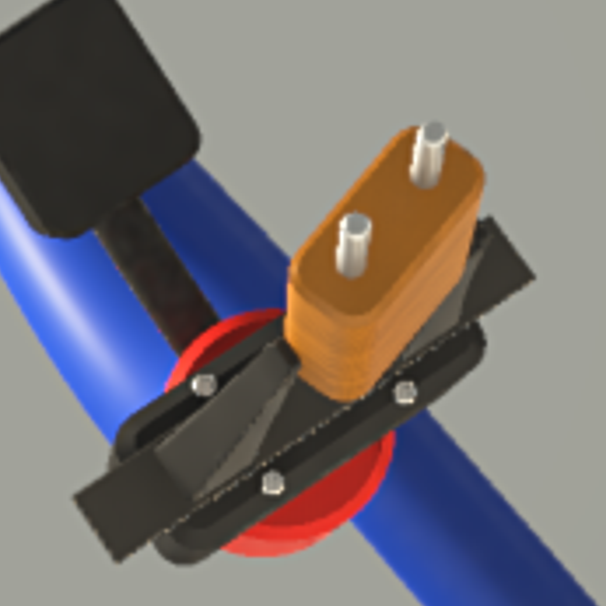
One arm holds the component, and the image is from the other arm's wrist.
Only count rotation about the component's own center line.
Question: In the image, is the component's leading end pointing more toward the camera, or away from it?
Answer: toward
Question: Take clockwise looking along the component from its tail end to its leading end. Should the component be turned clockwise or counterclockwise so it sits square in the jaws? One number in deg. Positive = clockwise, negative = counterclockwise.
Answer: -16
